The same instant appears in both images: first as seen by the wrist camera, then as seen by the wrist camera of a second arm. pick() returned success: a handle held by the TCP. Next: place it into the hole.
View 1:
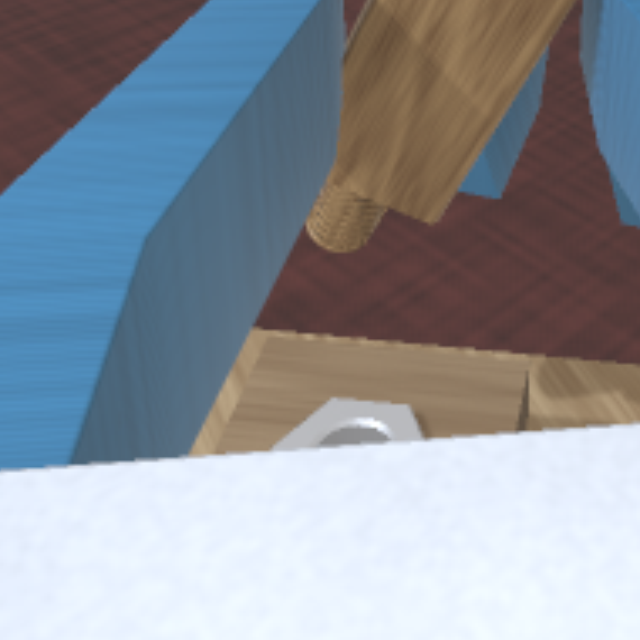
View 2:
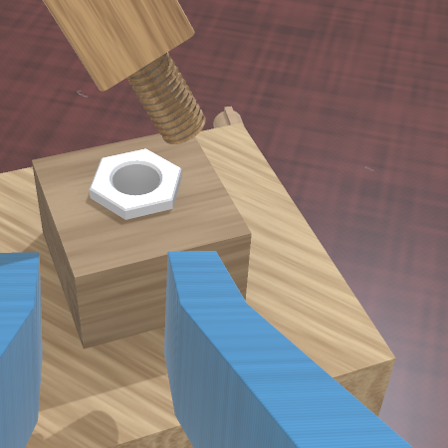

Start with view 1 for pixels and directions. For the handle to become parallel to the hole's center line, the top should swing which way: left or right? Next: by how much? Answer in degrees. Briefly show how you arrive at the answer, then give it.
Leading end at (338, 223)
30 mm back along its center line: (408, 97)
If it were straight, that would be at (329, 40)
The difference has a component of 74.7 px right
At about 7.81 px/mm, that's 74.7 / 7.81 = 9.6 mm
Its top leans asin(9.6 / 30) = 19° that way, so its leading end points left
Answer: 19 deg left

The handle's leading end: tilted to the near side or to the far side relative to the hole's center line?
Far side

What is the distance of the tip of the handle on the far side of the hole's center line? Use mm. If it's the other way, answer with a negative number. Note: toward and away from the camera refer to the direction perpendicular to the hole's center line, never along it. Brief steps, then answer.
View 1: leading end at (338, 223), hole at (352, 453)
View 2: leading end at (185, 129), hole at (136, 177)
Let g be the gap along the axis, d the offset away from view 1's camera, and s the offset to the right in view 1
s ≈ -0.6 mm
In view 1 it looks 30.4 mm out along the axis: 0.68 g + 0.73 d = 30.4
In view 2 it looks 9.4 mm out along the axis: 0.76 g - 0.55 d - 0.36 s = 9.4
Solving: g = 25.2 mm, d = 18.2 mm
Answer: 18.2
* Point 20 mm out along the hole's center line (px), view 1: (347, 341)
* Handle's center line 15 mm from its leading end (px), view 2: (150, 71)
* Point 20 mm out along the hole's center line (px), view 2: (133, 108)
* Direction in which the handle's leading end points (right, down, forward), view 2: [0.42, 0.68, 0.60]
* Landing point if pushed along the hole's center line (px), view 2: (184, 218)
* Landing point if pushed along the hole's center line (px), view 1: (344, 359)

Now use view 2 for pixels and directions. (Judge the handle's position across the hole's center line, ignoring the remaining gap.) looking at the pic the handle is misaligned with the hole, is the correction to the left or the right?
to the left

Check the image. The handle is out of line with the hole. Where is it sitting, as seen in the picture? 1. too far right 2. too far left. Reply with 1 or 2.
1
